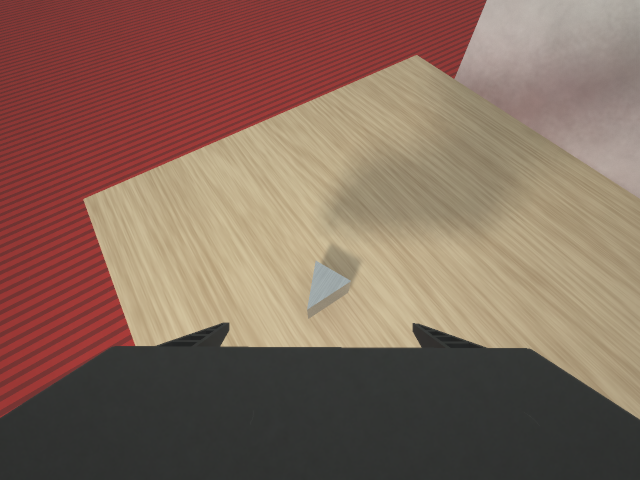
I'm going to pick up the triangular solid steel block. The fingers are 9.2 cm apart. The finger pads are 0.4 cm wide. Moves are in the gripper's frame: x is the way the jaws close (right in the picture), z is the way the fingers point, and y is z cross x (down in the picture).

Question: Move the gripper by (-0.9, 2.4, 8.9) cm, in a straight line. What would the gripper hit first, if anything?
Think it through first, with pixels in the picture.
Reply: Path of the gripper's tip: (320, 326) to (310, 312)
Height above the table: 10.6 cm to 1.9 cm
Nothing is in the way.
Answer: Nothing

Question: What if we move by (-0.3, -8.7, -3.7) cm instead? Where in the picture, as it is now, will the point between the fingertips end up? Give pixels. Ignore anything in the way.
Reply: (312, 125)

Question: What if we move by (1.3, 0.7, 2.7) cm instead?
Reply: (342, 319)
